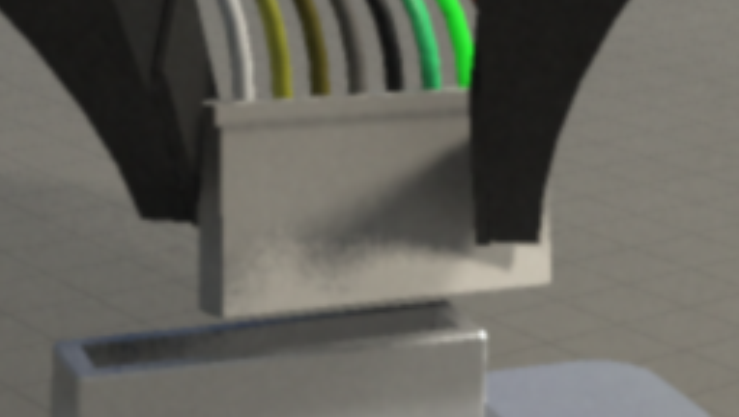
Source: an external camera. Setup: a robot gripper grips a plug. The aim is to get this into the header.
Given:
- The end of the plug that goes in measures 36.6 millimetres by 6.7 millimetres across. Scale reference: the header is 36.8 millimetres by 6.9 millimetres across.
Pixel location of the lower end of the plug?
x=379, y=298
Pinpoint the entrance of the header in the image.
x=273, y=336
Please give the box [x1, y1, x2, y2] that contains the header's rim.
[79, 307, 459, 368]
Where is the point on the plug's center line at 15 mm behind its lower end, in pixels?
x=377, y=151
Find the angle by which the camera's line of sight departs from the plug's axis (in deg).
82°
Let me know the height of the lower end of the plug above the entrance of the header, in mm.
1 mm
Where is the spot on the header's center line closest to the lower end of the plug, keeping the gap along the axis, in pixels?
x=273, y=324
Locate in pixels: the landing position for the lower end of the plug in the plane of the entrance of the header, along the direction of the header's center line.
x=379, y=309
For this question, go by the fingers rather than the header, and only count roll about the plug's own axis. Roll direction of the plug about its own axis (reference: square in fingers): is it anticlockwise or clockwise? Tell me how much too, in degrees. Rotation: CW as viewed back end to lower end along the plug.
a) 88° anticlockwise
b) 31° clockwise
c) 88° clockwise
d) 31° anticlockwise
d
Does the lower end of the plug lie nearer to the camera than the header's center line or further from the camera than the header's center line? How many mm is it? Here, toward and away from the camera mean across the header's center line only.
Further, 8 mm
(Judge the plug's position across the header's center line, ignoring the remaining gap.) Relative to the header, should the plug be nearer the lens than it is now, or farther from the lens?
Nearer
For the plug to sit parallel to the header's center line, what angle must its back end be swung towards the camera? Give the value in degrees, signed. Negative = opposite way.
9
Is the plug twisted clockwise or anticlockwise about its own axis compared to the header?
Anticlockwise
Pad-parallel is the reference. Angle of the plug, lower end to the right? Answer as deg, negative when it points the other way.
5
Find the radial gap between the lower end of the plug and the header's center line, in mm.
14 mm
